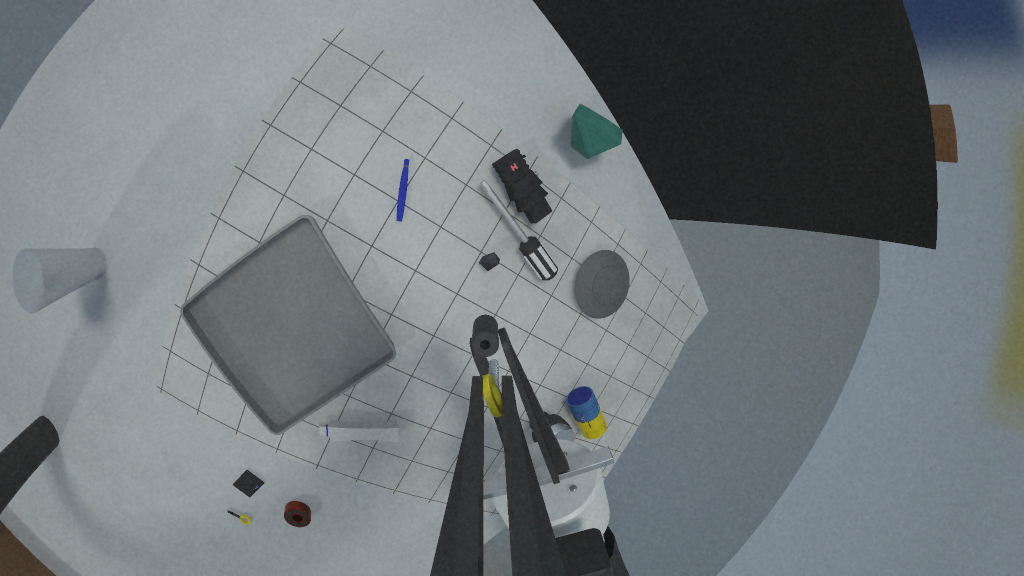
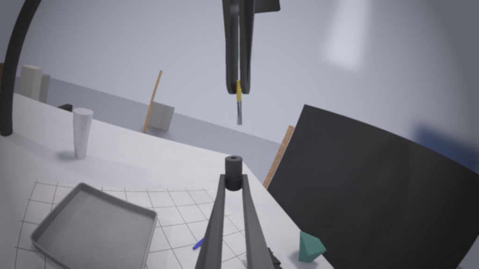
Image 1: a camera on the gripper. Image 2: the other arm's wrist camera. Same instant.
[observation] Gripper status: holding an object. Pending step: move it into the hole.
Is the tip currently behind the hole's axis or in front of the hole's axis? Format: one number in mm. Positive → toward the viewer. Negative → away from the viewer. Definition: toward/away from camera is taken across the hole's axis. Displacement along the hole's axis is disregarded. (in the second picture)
-1.4
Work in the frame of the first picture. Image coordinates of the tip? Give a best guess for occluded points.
(493, 363)
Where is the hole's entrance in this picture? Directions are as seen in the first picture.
(485, 344)
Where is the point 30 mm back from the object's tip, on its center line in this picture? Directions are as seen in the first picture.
(492, 406)
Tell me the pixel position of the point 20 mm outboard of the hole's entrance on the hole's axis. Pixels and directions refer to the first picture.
(484, 365)
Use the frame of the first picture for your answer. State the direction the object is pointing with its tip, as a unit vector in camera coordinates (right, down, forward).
[-0.01, -0.28, 0.96]
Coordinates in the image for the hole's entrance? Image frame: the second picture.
(233, 157)
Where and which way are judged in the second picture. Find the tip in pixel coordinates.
(239, 124)
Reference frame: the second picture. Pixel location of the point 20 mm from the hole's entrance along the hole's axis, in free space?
(233, 129)
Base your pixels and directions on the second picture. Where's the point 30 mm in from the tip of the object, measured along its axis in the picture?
(238, 81)
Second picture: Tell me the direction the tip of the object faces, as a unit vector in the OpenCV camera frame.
[0.03, 0.98, 0.17]
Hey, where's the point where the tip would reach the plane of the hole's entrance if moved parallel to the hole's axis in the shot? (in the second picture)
(239, 157)
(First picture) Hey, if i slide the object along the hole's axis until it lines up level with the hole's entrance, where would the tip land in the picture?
(493, 339)
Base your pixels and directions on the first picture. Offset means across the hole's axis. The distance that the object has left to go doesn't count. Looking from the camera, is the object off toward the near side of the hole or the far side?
Near side
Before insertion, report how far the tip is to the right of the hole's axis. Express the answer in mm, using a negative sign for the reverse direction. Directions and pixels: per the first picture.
3.6
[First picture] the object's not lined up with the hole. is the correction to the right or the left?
to the left
